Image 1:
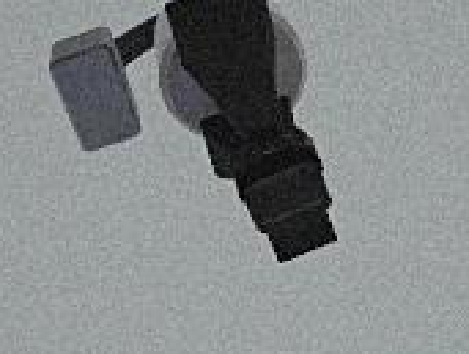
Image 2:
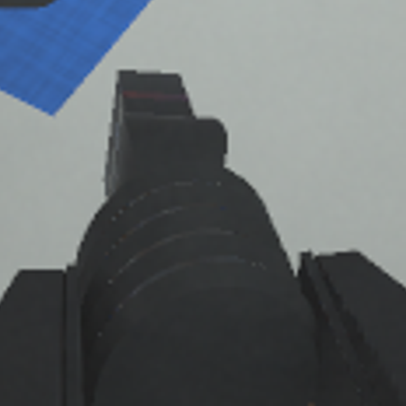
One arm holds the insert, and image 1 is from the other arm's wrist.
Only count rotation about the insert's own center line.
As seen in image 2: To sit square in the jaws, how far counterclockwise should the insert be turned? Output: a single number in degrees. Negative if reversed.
7

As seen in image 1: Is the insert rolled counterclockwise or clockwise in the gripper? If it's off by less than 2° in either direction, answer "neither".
Counterclockwise

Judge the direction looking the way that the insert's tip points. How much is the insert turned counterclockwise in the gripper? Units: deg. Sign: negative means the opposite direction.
-7

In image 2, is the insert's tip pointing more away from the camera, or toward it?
Away
